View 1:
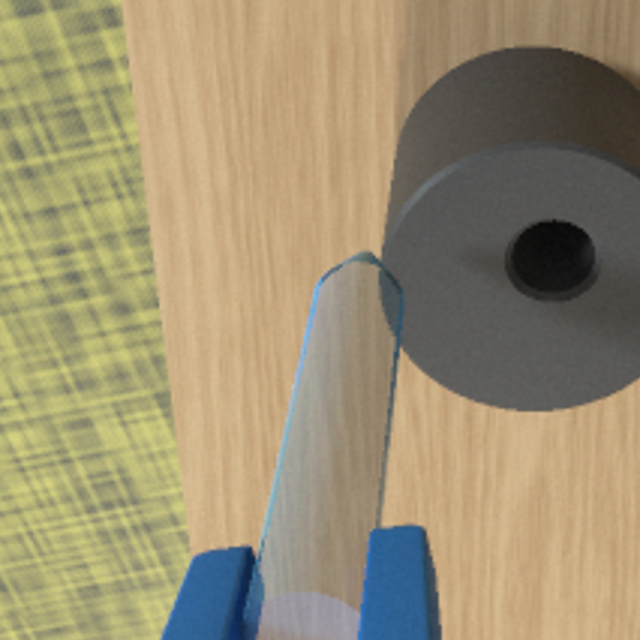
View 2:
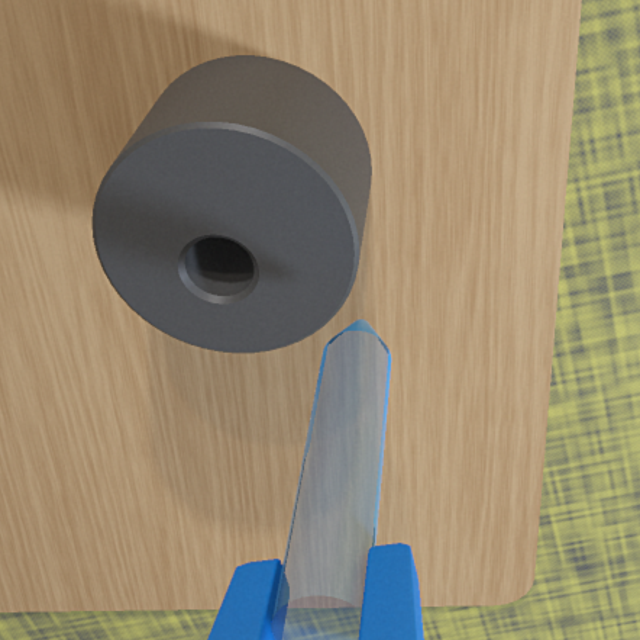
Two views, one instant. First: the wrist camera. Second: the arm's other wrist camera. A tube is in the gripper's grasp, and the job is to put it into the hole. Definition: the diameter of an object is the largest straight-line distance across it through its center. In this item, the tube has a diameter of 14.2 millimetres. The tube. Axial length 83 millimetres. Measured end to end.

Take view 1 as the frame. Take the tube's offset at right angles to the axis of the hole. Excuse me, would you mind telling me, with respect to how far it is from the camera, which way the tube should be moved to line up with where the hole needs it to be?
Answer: Farther from the camera
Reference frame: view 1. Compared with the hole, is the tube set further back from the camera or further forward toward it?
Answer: Further forward
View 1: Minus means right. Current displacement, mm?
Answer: 32 mm
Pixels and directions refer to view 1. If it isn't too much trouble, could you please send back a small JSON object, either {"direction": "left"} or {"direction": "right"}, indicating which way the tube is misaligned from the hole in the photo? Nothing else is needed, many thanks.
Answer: {"direction": "left"}
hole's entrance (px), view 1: [553, 260]
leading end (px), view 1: [365, 259]
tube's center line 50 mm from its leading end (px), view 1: [335, 452]
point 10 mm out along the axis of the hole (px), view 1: [556, 290]
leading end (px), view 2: [361, 326]
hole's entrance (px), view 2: [218, 270]
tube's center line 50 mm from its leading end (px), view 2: [340, 480]
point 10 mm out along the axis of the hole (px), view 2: [209, 293]
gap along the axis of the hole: 12 mm
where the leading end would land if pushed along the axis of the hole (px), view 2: [365, 297]
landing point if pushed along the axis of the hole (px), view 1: [371, 224]
